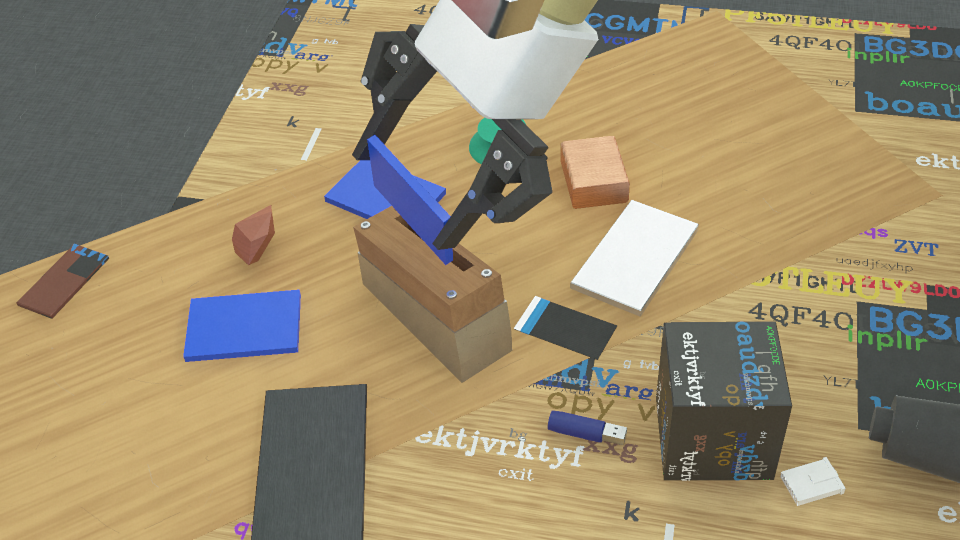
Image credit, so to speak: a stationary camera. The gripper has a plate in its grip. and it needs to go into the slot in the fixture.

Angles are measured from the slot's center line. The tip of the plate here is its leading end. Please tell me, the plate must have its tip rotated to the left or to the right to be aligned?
To the right.

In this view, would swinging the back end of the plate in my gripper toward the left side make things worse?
No

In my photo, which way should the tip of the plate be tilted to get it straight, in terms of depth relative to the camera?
Toward the camera

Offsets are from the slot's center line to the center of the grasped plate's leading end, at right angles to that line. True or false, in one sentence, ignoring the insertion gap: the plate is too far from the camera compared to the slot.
False, it is not too far from the camera.

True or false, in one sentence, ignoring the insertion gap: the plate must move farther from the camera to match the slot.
True, it must move farther from the camera.

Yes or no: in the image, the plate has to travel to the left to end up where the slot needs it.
No

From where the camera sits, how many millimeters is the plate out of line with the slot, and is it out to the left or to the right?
9 mm, to the left

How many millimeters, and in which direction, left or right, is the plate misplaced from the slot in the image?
9 mm, left
